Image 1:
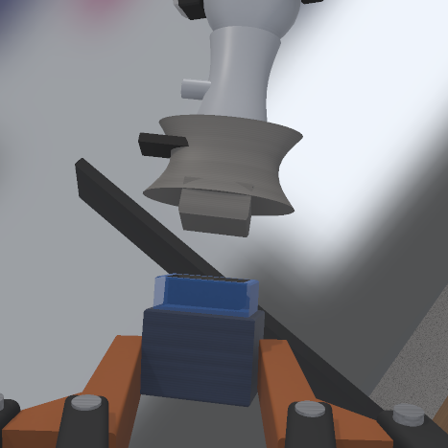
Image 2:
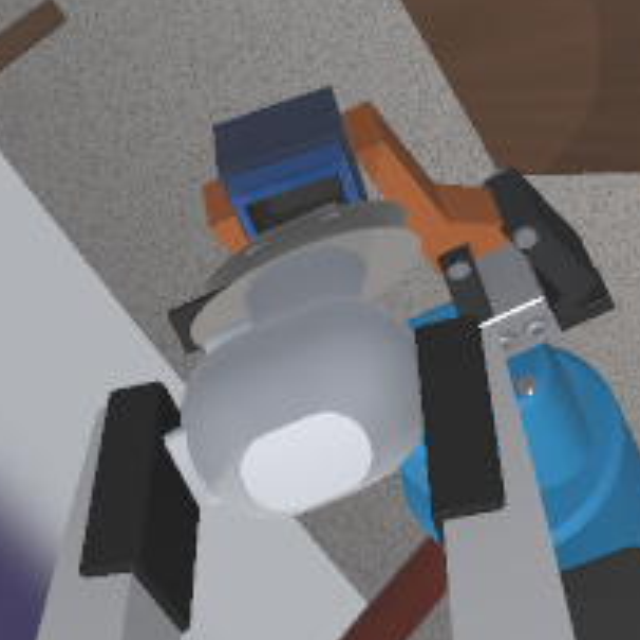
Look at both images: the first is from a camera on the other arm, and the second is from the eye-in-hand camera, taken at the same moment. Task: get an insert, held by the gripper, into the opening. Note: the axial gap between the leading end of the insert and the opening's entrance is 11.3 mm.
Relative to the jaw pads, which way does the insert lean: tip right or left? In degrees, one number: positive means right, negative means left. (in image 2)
-8
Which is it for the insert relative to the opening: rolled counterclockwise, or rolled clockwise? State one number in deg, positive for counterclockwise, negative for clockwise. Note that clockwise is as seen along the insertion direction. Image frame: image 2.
5
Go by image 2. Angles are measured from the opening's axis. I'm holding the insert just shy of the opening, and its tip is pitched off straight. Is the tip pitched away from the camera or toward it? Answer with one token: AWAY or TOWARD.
AWAY
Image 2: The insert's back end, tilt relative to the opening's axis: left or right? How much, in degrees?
2 deg left
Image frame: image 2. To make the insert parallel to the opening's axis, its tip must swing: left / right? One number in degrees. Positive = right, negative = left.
-2
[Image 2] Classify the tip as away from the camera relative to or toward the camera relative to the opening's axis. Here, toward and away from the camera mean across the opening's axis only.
Toward
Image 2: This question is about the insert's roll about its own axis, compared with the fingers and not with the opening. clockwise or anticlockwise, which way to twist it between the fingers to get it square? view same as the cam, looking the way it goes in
clockwise
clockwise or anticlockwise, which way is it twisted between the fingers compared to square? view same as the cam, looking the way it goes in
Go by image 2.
anticlockwise
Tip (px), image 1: (213,225)
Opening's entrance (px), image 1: (209,278)
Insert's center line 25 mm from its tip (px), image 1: (230,128)
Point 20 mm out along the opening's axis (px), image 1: (215,184)
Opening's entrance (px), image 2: (300,214)
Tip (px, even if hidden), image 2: (304,246)
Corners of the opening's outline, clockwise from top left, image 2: (248,207), (335,177), (351,222), (267,250)
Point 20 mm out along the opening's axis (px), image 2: (315,289)
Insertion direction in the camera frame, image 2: [-0.14, -0.68, 0.72]
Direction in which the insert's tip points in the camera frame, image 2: [-0.03, -0.34, 0.94]
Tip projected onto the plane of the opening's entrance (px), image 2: (296,206)
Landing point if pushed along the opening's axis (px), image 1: (210,277)
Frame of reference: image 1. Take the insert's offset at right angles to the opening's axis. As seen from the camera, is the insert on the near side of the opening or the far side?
far
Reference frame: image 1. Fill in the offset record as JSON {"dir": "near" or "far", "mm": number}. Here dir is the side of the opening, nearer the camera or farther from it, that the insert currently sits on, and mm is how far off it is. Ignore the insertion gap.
{"dir": "far", "mm": 2.0}
